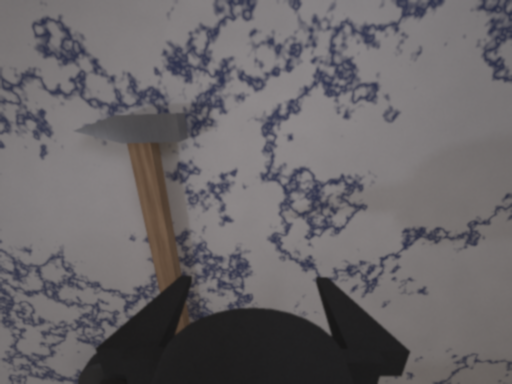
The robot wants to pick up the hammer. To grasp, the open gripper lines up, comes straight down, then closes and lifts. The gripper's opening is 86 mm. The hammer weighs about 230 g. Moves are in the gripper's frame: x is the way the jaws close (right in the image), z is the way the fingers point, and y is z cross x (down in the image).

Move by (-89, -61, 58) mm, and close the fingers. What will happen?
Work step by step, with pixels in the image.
Open fingertips: (98, 170) and (201, 171)
Their height above the table: 8 mm
Way in: clear.
The fingers overlap it by 7 mm from their tips.
Width at the pads: 17 mm
Once gripped, the pads press on it head-on.
Weight: about 230 g
Center of mass: (146, 150), 17 mm horizontally from the middle of where it's gripped
The pads can hold that.
Answer: It's held firmly, and lifts cleanly.

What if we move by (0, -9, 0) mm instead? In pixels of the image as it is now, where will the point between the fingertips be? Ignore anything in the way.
(254, 268)

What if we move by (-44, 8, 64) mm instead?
(208, 238)
